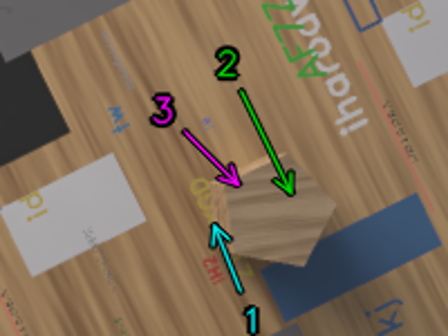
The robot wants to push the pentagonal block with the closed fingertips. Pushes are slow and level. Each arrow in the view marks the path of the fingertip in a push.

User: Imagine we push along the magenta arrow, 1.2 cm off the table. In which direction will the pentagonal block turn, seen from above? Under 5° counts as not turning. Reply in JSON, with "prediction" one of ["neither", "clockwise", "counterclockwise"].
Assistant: {"prediction": "neither"}
